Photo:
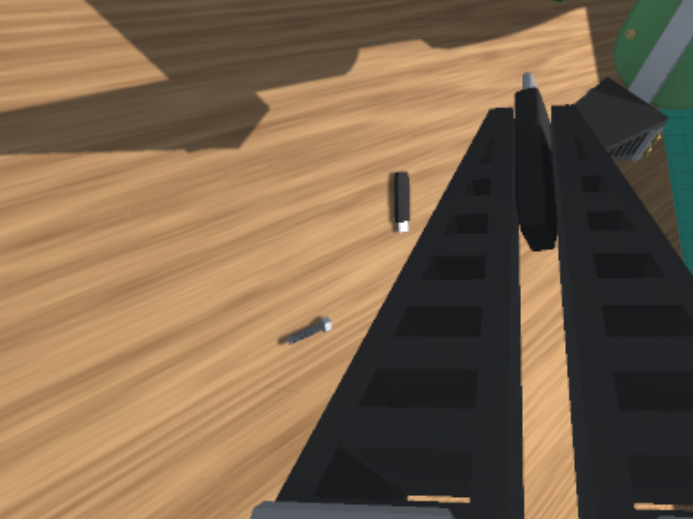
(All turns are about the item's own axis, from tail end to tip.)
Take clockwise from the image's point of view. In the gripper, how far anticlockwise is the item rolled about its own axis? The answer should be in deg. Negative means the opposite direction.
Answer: 14

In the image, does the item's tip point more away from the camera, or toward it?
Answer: Away
